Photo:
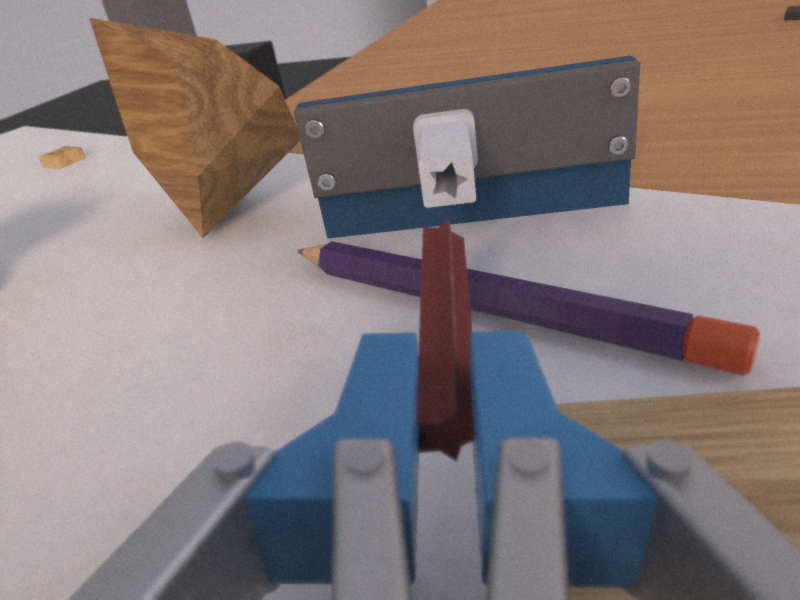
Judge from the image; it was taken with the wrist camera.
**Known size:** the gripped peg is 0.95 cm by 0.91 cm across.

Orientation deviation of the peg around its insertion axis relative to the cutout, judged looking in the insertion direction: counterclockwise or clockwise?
clockwise
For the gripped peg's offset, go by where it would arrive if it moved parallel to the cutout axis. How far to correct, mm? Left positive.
-2 mm
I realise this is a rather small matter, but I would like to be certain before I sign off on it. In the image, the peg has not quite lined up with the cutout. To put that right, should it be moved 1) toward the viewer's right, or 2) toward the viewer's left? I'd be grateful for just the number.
1
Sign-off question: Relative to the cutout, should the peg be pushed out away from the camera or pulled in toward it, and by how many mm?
In toward the camera, 4 mm
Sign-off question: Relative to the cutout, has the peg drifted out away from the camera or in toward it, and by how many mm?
Out away from the camera, 4 mm
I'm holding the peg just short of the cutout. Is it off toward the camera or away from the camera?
It's off away from the camera.
